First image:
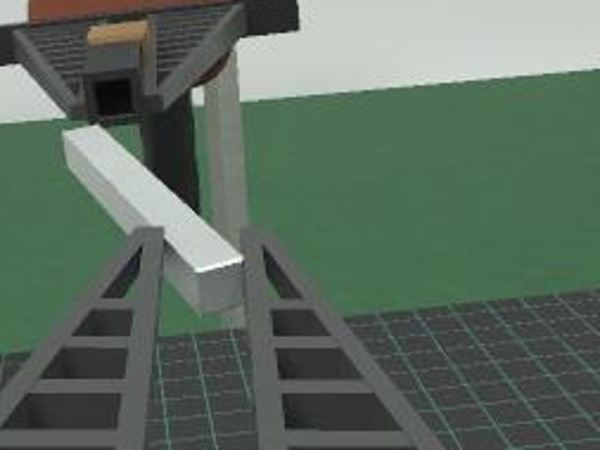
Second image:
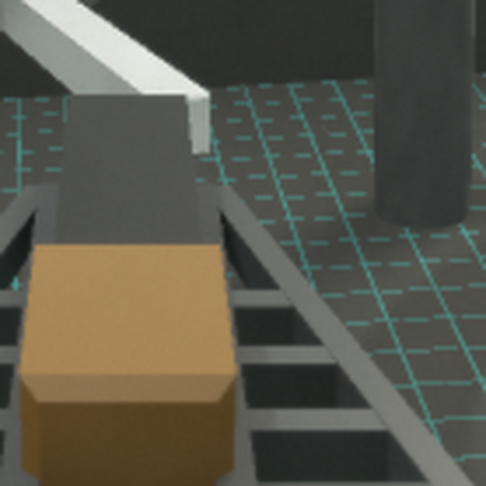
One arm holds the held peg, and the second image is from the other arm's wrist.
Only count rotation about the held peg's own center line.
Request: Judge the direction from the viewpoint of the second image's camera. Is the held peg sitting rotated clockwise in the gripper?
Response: yes
